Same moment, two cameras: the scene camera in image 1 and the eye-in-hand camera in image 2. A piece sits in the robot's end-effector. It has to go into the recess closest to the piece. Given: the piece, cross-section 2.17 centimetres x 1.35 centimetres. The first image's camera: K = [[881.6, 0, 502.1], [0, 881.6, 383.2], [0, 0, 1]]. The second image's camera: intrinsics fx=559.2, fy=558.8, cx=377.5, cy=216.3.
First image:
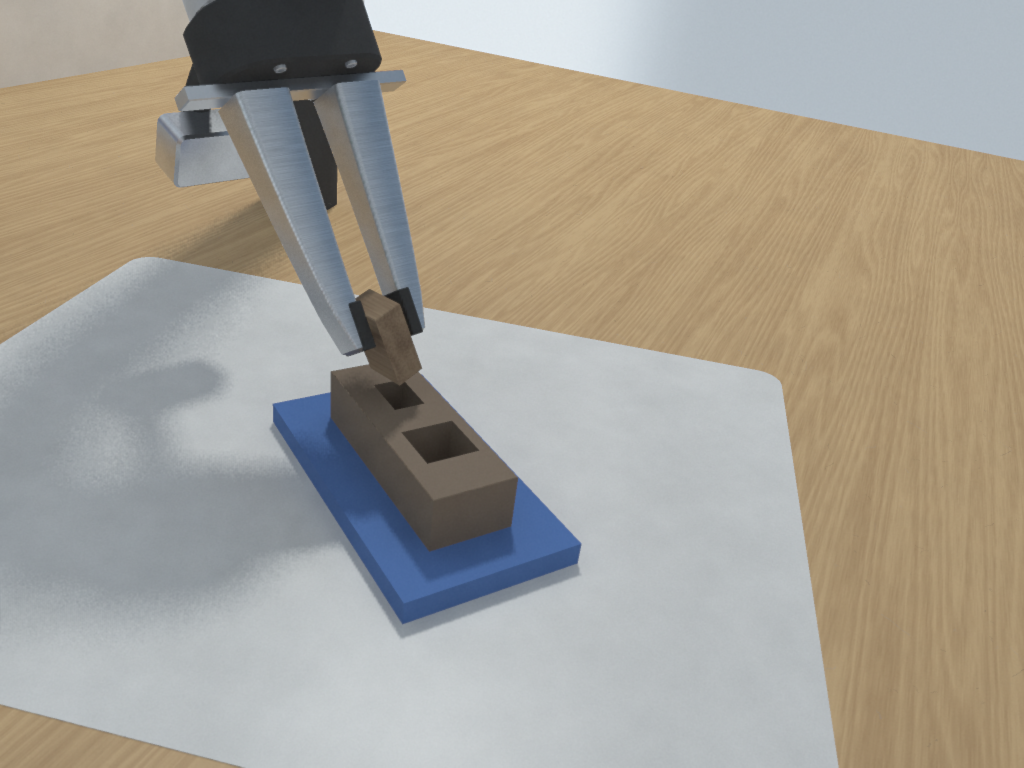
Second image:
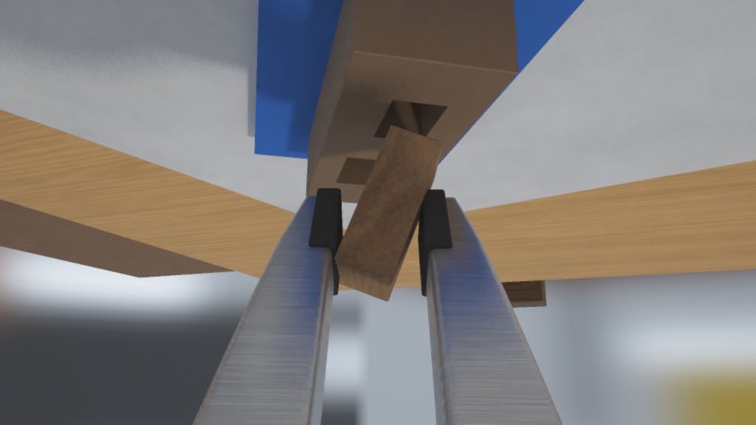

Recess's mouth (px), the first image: [398, 394]
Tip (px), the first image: [396, 368]
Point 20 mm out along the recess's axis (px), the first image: [401, 355]
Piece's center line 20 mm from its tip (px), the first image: [383, 334]
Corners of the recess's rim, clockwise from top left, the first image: [373, 385], [402, 379], [424, 403], [394, 410]
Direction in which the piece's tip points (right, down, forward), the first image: [0.20, 0.74, 0.64]
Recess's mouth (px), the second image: [408, 122]
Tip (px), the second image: [414, 153]
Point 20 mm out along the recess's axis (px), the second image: [409, 191]
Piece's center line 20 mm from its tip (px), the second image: [387, 220]
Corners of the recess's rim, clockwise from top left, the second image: [392, 99], [448, 106], [422, 141], [373, 136]
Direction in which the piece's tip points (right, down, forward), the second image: [0.35, -0.87, 0.34]
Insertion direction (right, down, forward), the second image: [0.01, -0.96, 0.28]
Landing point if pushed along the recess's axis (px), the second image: [413, 115]
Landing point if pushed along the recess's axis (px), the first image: [395, 389]

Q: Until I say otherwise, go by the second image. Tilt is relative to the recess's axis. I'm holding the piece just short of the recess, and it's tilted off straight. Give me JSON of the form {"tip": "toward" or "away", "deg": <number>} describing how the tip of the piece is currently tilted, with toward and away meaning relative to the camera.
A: {"tip": "away", "deg": 6}

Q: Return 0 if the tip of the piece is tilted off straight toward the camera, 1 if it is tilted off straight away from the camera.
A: 1

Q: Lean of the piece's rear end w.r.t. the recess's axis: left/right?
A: Left

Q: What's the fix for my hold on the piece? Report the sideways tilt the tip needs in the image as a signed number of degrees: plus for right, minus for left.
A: -20°

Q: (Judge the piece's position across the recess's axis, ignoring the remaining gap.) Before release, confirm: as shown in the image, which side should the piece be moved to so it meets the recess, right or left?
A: Left

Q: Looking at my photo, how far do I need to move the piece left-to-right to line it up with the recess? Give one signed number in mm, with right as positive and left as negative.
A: -1.5 mm

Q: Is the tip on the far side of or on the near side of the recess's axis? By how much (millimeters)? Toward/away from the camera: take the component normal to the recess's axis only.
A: 4.1 mm to the near side

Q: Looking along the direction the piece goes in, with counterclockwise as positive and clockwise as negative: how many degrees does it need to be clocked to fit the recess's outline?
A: -13°

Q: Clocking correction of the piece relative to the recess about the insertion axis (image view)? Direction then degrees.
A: CW 13 deg
